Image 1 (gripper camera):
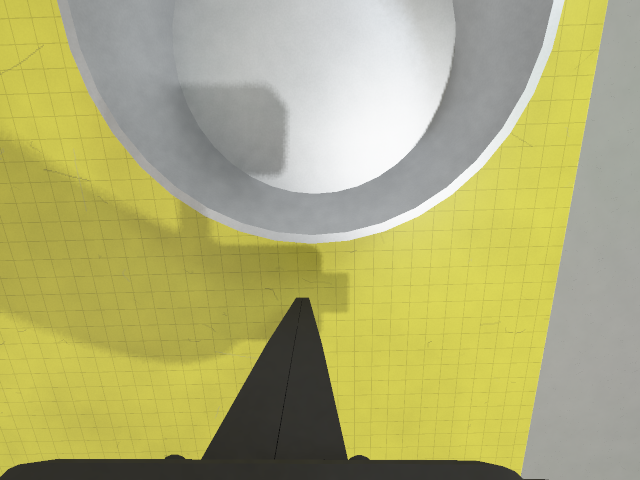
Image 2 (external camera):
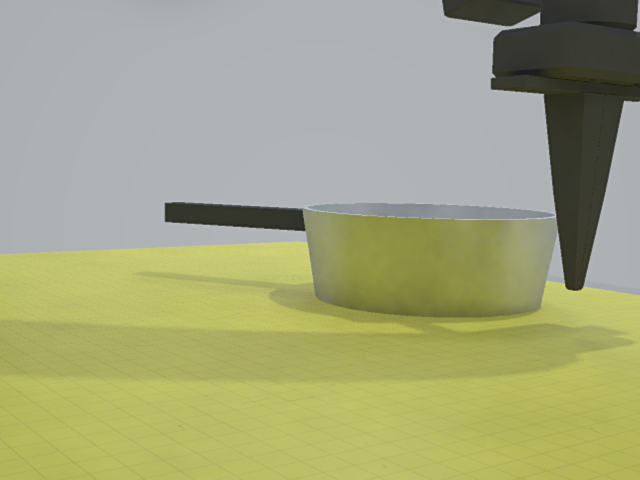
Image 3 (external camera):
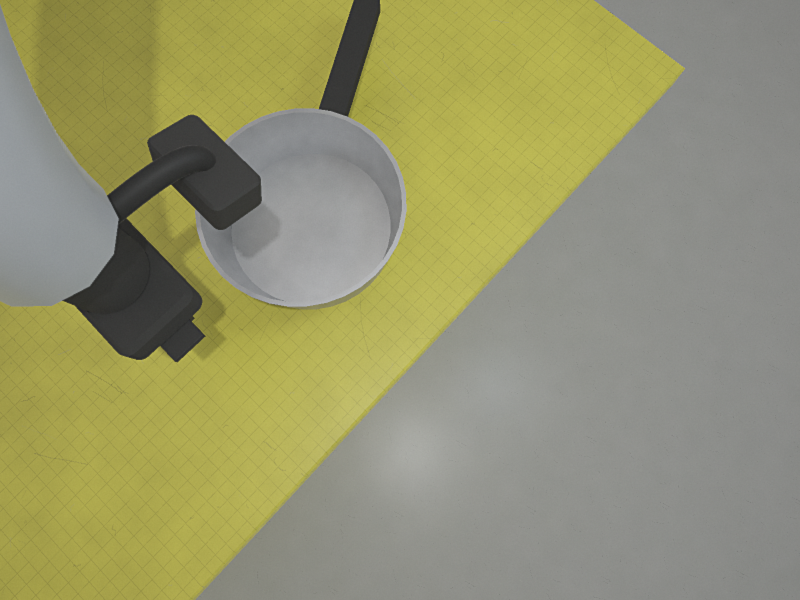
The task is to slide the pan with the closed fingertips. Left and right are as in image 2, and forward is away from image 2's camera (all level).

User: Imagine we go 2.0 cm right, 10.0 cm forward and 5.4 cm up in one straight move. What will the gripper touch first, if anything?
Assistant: Nothing
